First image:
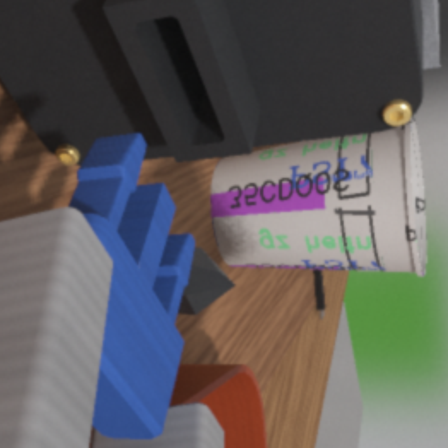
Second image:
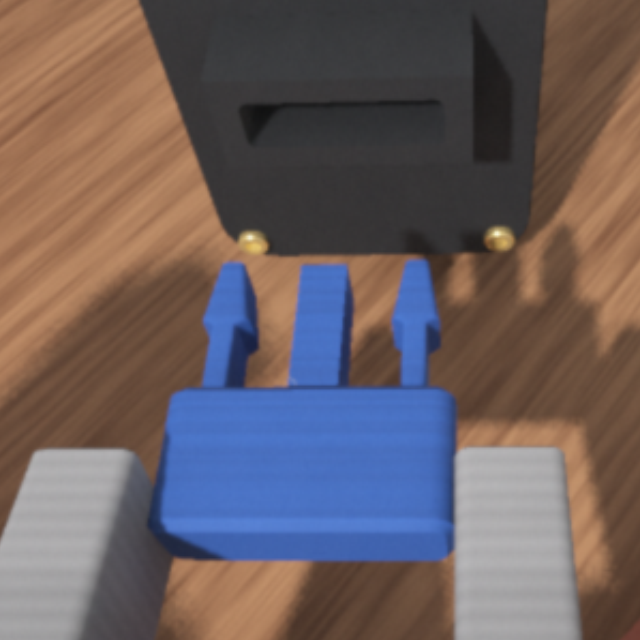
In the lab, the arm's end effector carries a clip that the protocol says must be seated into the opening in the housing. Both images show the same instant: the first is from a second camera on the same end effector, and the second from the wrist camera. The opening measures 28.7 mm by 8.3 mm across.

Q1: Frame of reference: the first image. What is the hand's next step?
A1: It's lined up and straight, so guide it straight in.
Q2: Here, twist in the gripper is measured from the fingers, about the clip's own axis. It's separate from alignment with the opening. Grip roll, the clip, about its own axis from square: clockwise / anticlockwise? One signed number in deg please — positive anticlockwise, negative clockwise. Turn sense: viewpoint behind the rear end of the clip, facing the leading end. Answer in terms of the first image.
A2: 0
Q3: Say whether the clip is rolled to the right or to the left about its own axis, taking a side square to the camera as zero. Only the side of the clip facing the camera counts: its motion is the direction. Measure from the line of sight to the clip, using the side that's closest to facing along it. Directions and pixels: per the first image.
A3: Left
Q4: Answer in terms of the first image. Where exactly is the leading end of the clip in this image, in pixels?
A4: [148, 194]
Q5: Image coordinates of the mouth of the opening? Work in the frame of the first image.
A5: [182, 86]
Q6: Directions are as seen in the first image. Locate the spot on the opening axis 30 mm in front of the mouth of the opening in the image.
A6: [144, 206]
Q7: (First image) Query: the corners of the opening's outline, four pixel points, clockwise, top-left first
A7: [132, 23], [176, 14], [226, 141], [187, 146]
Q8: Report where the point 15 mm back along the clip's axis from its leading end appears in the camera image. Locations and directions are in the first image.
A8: [124, 268]
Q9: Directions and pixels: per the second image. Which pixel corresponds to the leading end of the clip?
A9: [328, 280]
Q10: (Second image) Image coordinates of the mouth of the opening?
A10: [343, 124]
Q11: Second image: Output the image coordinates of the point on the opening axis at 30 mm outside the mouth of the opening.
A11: [328, 297]
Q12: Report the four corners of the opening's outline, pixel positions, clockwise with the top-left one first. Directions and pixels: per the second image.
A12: [236, 104], [444, 99], [445, 144], [249, 148]
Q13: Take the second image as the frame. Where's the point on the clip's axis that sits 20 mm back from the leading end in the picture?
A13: [315, 421]
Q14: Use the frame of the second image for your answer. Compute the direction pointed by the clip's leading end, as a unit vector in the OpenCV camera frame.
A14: [0.02, -0.86, 0.51]
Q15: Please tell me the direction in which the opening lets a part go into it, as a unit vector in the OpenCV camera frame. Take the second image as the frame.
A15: [0.01, -0.86, 0.52]
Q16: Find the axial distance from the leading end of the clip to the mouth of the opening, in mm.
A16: 27.5
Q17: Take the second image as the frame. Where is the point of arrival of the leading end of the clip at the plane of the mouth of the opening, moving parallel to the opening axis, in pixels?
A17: [343, 124]
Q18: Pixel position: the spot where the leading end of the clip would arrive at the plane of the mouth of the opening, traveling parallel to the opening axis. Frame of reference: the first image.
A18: [182, 86]
